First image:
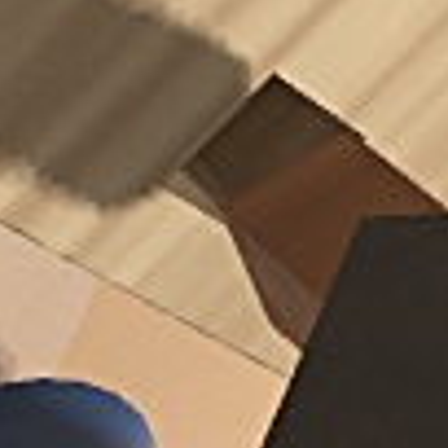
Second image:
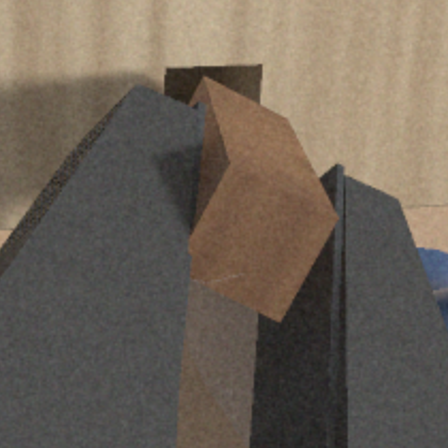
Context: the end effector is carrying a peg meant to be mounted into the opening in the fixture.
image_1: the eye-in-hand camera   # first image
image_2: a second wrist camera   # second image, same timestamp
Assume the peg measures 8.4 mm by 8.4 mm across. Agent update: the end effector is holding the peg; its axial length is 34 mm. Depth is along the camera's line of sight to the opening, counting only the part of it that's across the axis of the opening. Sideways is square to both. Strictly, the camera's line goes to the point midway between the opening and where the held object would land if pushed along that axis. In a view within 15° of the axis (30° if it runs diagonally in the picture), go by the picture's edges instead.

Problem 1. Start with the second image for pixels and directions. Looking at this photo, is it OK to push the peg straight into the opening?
Not yet. Tilt the peg's rear end 2.6° right and 15.4° away from the camera, pivoting on its tip. Roll it 26.5° counterclockwise, as seen from its rear end. Then slide it straight in.
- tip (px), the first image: (308,227)
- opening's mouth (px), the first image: (265,162)
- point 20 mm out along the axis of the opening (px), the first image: (427,401)
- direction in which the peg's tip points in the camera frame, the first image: [-0.51, -0.47, 0.72]
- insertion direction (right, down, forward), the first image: [-0.47, -0.68, 0.56]
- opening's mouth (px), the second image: (211,112)
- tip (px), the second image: (223,139)
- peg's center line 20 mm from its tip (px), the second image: (240,195)
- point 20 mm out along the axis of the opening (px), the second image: (266,210)
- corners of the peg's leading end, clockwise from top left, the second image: (203,75), (287,118), (243,200), (159,159)
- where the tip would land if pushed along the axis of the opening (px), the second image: (208,112)
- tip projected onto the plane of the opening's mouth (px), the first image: (263,160)
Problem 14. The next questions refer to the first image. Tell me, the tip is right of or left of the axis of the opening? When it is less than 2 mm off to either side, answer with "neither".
neither
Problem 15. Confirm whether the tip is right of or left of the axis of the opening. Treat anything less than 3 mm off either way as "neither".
neither
